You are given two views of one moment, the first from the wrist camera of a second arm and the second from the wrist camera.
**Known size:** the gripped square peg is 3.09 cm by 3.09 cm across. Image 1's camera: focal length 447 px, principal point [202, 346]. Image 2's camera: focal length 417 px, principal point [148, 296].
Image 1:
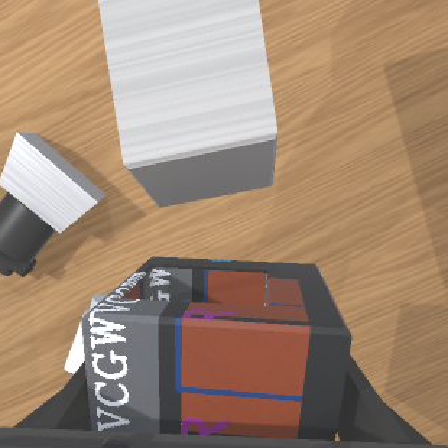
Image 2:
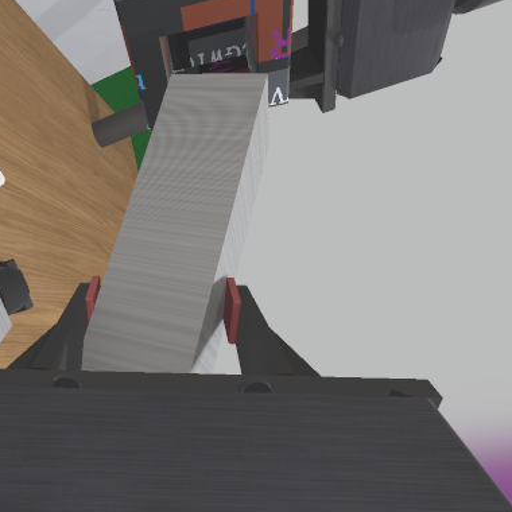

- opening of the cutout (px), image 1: [202, 282]
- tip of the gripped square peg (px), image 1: [208, 178]
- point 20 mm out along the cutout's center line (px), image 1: [203, 200]
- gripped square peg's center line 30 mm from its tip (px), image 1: [188, 48]
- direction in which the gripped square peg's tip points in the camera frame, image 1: [0.15, 0.99, 0.02]
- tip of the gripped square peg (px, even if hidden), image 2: [223, 107]
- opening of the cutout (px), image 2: [212, 72]
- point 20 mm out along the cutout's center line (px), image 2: [217, 103]
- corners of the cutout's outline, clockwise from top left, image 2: [160, 38], [256, 14], [257, 102], [176, 119]
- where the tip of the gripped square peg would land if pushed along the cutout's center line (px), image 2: [217, 68]
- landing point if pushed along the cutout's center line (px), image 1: [205, 284]

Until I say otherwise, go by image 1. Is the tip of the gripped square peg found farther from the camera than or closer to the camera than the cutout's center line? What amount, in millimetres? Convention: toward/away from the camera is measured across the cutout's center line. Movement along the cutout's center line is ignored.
closer, 2.1 mm

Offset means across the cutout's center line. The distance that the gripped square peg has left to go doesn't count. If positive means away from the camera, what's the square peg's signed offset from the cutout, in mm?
-2.1 mm

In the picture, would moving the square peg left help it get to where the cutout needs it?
Yes

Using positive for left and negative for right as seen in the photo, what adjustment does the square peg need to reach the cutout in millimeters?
+0.9 mm

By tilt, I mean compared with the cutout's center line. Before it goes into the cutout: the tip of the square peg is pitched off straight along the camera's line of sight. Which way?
Toward the lens

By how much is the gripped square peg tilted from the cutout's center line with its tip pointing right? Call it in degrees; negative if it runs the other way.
+10

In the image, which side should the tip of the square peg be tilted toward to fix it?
Left

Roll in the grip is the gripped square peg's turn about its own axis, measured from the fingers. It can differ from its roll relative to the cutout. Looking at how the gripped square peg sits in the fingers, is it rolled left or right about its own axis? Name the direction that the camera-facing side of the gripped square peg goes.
right

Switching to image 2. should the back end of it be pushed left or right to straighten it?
right
